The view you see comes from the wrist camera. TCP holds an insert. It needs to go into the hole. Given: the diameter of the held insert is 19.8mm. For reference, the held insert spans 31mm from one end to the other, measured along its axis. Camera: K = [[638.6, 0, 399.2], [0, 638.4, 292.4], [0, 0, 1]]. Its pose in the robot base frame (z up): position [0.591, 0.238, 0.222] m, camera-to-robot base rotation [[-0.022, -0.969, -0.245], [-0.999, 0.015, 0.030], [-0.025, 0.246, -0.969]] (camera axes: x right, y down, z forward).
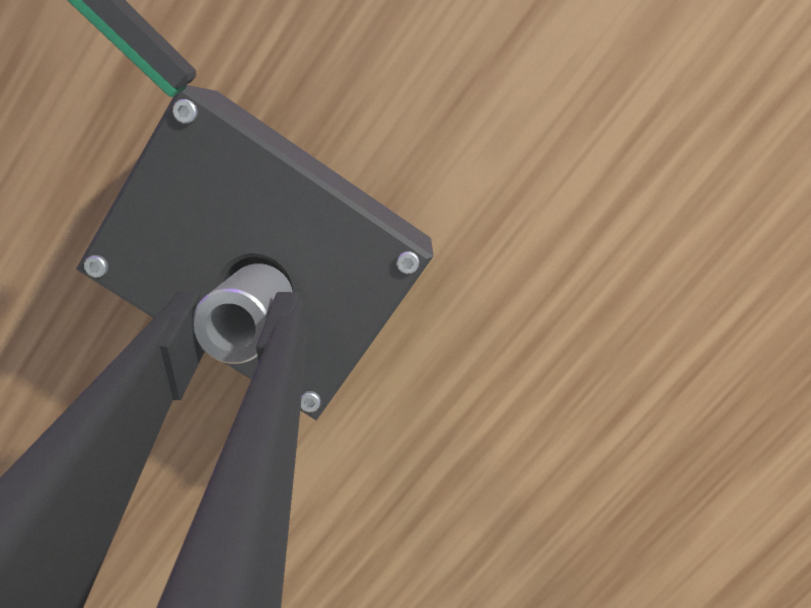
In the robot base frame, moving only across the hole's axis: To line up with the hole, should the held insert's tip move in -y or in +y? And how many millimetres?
2 mm +y
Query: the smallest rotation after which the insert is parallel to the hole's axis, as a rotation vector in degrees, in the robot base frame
[0, 0, 0]
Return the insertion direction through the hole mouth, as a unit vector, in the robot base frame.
[0.00, 0.00, -1.00]
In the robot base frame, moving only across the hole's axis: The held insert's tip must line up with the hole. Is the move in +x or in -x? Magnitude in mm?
1 mm +x
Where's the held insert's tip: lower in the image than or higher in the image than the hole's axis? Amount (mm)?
1 mm lower
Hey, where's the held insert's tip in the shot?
[260, 296]
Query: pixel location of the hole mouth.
[254, 291]
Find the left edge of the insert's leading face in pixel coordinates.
[227, 296]
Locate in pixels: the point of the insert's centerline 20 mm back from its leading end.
[242, 315]
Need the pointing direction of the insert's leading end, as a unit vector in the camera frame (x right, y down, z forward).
[0.03, -0.25, 0.97]
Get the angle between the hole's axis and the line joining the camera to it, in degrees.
19.9
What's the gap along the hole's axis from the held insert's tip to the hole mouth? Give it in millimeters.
3 mm
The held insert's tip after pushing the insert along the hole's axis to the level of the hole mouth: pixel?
[262, 293]
